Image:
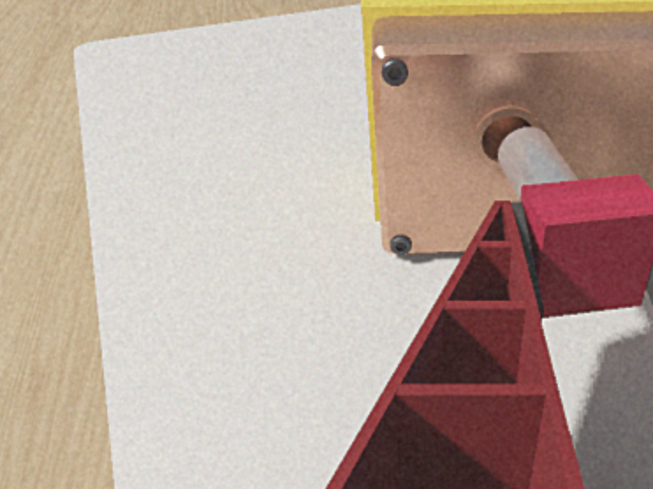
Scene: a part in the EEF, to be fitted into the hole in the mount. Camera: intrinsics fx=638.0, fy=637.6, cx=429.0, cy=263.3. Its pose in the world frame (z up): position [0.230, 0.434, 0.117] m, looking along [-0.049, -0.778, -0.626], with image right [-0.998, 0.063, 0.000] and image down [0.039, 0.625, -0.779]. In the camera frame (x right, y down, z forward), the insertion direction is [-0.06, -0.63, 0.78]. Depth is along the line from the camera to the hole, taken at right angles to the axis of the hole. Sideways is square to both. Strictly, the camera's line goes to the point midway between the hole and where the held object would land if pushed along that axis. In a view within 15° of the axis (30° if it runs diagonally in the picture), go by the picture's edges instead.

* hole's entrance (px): (508, 140)
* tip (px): (524, 152)
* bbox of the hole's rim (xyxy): [481, 115, 534, 163]
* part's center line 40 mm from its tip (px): (586, 253)
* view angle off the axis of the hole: 30°
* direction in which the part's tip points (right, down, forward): [-0.18, -0.61, 0.77]
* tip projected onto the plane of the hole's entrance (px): (515, 127)
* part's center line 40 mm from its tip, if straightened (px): (563, 256)
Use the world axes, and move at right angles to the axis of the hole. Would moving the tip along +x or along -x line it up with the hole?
+x
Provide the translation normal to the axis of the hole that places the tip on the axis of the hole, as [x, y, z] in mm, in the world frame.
[1.6, 0.0, -3.4]
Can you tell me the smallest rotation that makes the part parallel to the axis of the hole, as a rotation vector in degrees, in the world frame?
[-1, 0, -7]
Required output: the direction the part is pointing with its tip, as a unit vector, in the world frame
[0.11, -0.99, -0.01]
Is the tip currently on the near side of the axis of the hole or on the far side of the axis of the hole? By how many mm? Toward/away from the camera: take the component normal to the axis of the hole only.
near side, 2.6 mm
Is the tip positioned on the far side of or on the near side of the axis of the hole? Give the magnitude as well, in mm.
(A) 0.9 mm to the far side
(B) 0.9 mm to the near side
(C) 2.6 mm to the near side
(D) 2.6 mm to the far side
C
